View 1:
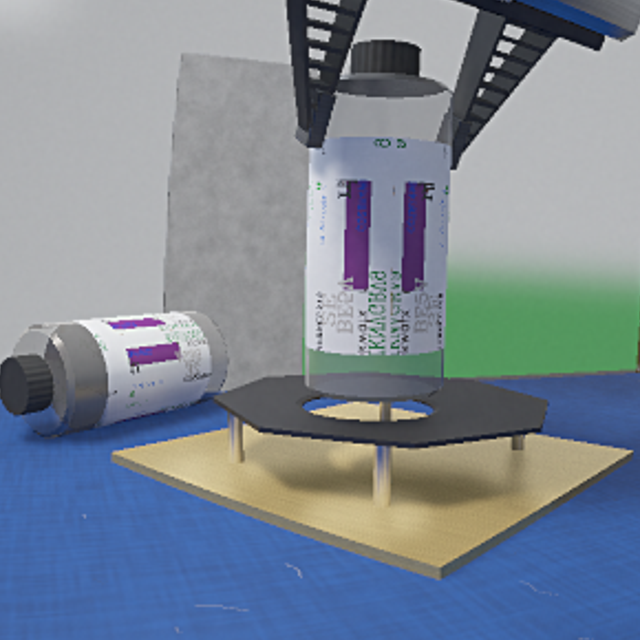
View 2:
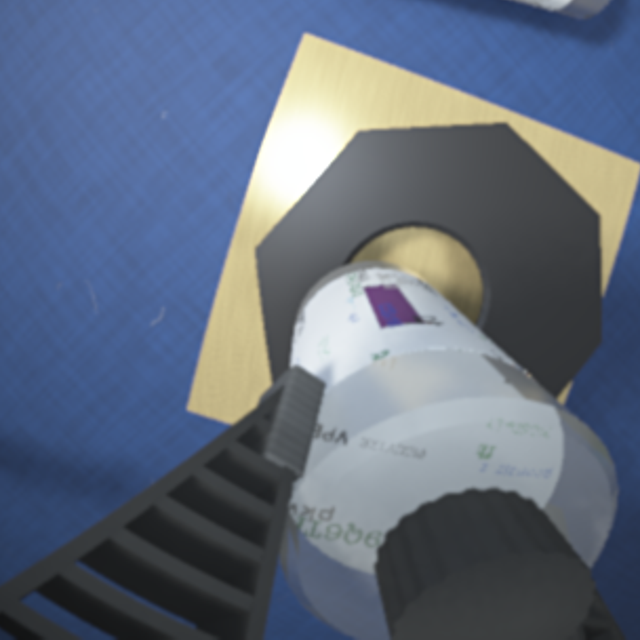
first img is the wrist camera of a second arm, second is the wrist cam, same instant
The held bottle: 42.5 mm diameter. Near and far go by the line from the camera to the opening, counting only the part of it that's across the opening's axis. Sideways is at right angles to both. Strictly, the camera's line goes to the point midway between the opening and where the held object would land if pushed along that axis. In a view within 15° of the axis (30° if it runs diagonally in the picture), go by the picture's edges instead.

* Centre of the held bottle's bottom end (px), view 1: (374, 389)
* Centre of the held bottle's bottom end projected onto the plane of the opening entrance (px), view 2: (368, 325)
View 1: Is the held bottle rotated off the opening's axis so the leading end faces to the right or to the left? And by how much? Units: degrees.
Right, 1°
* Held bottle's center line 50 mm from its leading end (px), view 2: (402, 411)
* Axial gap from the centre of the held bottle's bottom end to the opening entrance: 7.9 mm
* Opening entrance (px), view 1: (368, 404)
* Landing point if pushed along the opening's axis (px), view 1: (373, 414)
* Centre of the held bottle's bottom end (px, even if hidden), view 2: (371, 333)
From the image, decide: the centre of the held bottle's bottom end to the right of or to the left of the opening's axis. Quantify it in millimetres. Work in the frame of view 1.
Right, 1.9 mm
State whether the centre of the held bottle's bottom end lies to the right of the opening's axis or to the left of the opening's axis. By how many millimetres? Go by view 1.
Right, 1.9 mm
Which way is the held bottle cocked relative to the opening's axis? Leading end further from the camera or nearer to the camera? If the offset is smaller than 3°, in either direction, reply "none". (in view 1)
none
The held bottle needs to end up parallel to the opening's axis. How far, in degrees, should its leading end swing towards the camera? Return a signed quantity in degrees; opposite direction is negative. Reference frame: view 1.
1
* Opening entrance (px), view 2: (414, 300)
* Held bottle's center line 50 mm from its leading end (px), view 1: (377, 225)
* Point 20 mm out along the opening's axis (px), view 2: (430, 320)
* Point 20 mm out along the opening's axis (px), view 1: (370, 343)
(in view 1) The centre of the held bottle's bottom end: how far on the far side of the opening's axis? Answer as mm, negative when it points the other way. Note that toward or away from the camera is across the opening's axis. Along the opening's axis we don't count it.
-15.2
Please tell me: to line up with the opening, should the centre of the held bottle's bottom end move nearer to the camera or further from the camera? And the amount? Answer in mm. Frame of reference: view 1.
Further, 15.2 mm
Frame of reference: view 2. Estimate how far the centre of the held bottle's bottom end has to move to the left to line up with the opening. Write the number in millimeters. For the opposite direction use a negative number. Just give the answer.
-15.3
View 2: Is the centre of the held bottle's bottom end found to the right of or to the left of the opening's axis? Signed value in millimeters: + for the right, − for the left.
-15.3
